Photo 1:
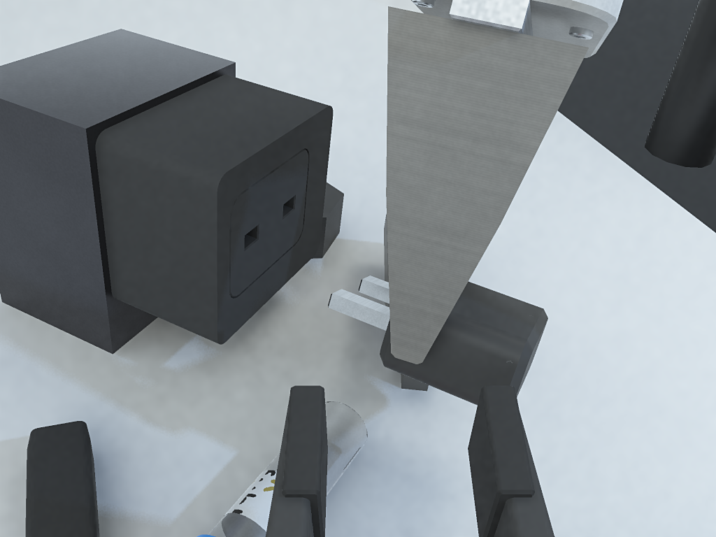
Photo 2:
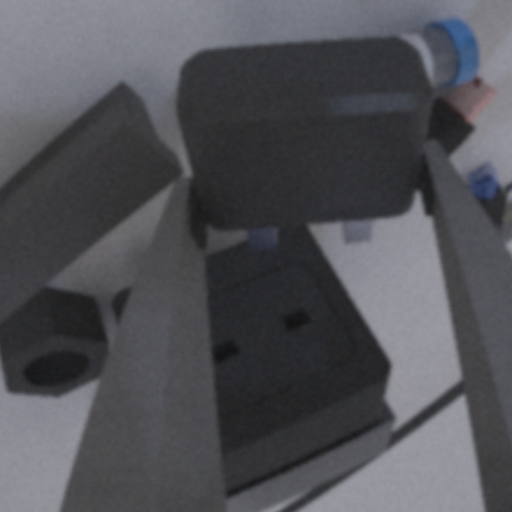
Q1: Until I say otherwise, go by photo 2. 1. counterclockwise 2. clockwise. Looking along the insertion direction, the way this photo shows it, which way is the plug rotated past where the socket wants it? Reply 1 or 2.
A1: 2

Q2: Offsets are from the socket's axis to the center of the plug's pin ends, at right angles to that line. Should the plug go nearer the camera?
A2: Yes

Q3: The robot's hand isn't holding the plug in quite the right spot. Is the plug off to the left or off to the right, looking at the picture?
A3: It's off to the right.

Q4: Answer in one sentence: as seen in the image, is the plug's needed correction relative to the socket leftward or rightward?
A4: Its needed correction is leftward.

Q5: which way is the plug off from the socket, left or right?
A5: right
